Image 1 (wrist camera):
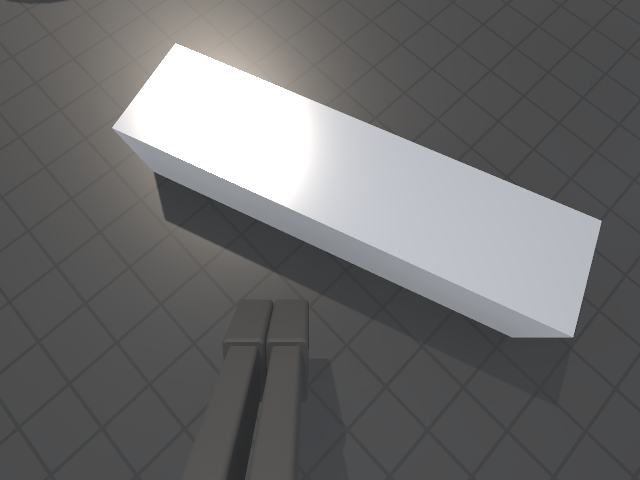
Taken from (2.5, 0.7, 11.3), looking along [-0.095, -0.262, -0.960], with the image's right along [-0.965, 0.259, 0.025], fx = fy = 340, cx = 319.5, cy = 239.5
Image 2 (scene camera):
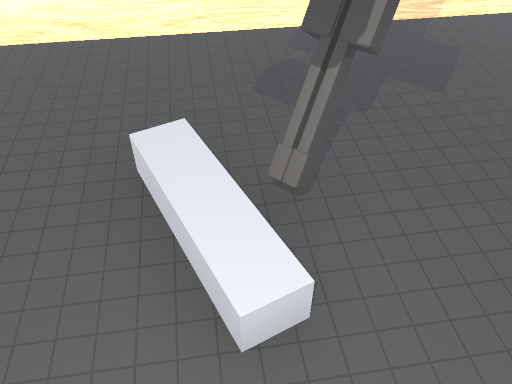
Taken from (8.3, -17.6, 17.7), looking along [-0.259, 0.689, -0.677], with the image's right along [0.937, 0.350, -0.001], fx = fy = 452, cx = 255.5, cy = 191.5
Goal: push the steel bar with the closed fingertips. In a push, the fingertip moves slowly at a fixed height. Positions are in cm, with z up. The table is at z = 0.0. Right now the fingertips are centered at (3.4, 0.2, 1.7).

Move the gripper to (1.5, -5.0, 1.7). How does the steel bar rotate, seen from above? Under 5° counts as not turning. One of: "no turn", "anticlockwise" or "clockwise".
clockwise
